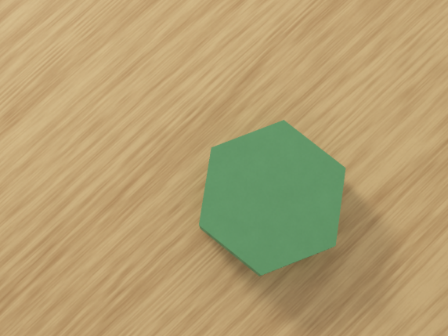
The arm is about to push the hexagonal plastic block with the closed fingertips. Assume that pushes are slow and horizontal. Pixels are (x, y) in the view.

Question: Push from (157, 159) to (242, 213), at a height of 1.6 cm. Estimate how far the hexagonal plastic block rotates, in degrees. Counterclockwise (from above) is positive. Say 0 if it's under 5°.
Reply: 16
